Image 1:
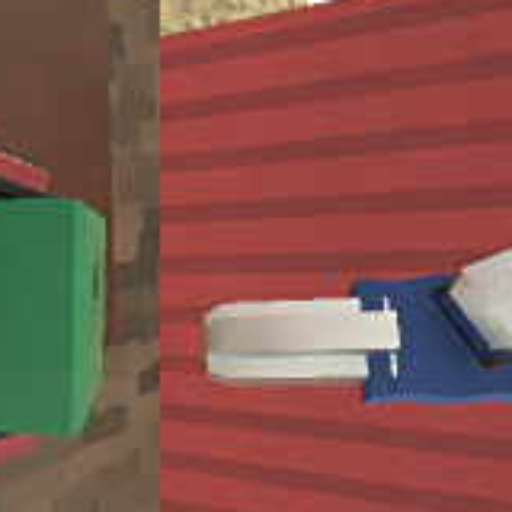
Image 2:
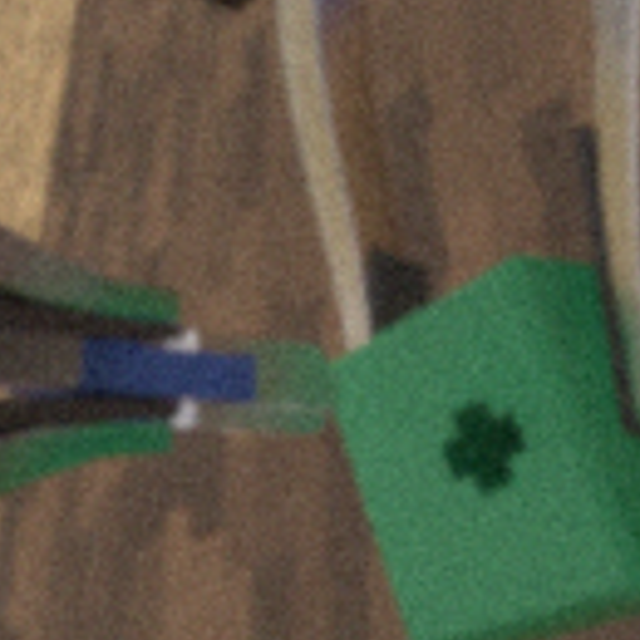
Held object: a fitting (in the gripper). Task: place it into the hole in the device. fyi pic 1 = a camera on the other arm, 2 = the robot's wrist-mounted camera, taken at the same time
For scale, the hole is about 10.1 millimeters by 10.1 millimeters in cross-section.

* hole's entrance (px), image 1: (96, 283)
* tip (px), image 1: (205, 345)
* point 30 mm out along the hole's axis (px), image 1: (324, 285)
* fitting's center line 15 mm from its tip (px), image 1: (335, 342)
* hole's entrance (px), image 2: (481, 447)
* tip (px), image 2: (314, 391)
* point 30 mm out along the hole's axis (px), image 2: (286, 446)
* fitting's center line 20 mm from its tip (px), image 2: (184, 379)
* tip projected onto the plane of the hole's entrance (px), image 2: (402, 394)
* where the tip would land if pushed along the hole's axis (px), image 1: (89, 341)
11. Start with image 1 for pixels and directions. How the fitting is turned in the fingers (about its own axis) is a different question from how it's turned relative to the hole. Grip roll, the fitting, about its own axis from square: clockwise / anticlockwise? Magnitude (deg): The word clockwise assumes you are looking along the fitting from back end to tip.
4 degrees anticlockwise
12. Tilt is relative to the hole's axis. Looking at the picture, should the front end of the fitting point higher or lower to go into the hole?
higher
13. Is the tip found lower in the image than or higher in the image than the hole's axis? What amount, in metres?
0.008 m lower
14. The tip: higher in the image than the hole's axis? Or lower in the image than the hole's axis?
lower
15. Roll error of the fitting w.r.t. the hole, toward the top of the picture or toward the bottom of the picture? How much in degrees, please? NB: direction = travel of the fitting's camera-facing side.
23 degrees up
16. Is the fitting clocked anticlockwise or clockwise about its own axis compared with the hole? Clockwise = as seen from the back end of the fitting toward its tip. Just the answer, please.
clockwise
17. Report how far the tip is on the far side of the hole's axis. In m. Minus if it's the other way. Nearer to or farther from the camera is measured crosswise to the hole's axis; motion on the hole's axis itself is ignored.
-0.009
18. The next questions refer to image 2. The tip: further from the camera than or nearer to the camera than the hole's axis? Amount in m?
0.011 m further
